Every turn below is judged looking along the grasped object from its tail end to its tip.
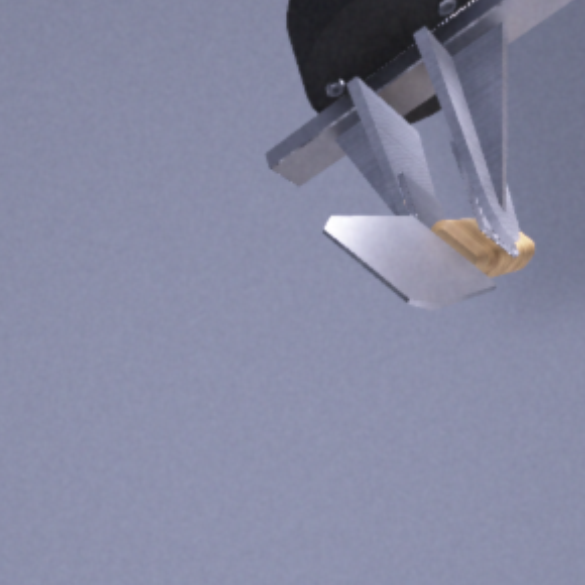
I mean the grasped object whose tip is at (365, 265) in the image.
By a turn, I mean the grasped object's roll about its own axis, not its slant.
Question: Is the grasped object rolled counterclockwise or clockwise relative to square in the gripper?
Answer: Clockwise
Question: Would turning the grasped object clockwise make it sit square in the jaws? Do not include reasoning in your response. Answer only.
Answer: No
